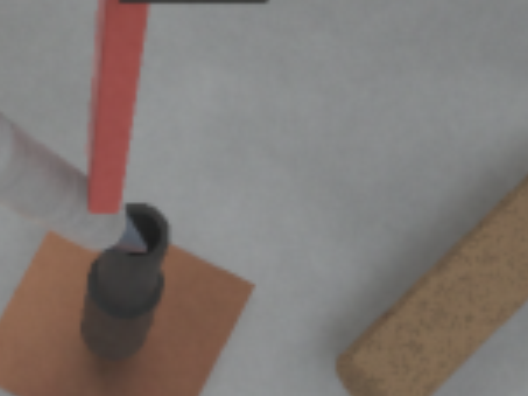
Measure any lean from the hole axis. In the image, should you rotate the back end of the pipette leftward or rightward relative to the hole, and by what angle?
Rightward, 17°
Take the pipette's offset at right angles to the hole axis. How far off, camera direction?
7 mm too close to the camera.
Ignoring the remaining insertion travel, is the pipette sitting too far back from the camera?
No.
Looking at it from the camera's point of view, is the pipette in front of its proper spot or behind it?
front
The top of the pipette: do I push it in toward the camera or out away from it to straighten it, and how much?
Out away from the camera, 16 degrees
